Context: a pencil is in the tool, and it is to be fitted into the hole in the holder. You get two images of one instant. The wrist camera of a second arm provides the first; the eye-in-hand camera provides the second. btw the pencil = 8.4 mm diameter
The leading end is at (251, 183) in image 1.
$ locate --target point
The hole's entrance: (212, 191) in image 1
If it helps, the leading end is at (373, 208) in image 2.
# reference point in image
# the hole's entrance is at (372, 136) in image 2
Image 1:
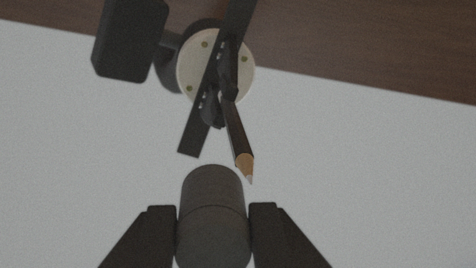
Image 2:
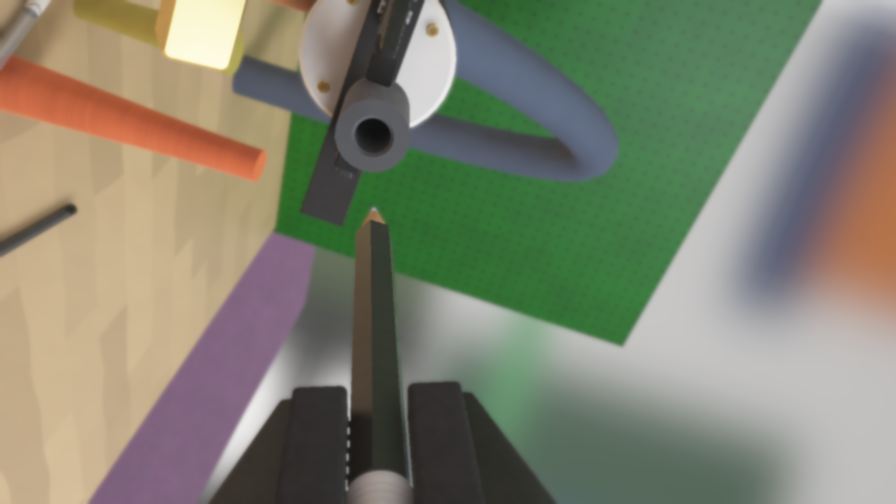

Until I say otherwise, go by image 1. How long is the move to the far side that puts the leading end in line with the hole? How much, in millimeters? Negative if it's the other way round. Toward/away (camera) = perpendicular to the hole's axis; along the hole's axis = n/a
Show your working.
Image 1: leading end at (251, 183), hole at (212, 191)
Image 2: leading end at (373, 208), hole at (372, 136)
Let g be the gap along the axis, d the offset away from image 1's camera, and s the offset to the right in image 1
s ≈ 12.8 mm
In image 1 it looks 2.1 mm out along the axis: 0.53 g - 0.85 d + 0.08 s = 2.1
In image 2 it looks 3.0 mm across the axis (right is positive): 0.96 d - 0.28 s = 3.0
Solving: g = 13.0 mm, d = 6.9 mm
=> -6.9

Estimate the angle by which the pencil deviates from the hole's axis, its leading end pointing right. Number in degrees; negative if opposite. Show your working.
Leading end at (251, 183)
50 mm back along its center line: (235, 131)
If it were straight, that would be at (240, 127)
The difference has a component of 5.1 px left
At about 2.16 px/mm, that's 5.1 / 2.16 = 2.4 mm
Its tail end leans asin(2.4 / 50) = 3° that way, so its leading end points right
=> 3

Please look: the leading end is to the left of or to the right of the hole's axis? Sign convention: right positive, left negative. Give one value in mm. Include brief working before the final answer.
Leading end at (251, 183), hole at (212, 191)
Gap along the axis ≈ 13.1 mm
Pushed straight in, it lands at (255, 205)
Its miss has a component of 41.1 px right
Scale that way ≈ 3.2 px/mm
Offset = 41.1 / 3.2 = 12.8 mm
=> 12.8

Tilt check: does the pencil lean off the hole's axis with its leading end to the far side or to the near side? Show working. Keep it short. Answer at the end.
Leading end at (251, 183)
50 mm back along its center line: (235, 131)
If it were straight, that would be at (240, 127)
The difference has a component of 3.3 px to the far side
At about 1.99 px/mm, that's 3.3 / 1.99 = 1.7 mm
Its tail end leans asin(1.7 / 50) = 2° that way, so its leading end points to the near side
=> near side

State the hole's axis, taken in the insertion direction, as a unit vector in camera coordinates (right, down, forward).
[0.07, 0.40, -0.91]

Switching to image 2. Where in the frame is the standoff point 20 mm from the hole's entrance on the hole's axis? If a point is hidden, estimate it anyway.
(368, 161)

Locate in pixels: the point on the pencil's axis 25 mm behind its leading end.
(374, 249)

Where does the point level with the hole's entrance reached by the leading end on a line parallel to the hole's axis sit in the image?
(375, 190)

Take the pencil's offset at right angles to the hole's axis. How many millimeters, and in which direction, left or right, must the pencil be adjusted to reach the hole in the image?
2.7 mm, left

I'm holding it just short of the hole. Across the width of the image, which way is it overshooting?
To the right.
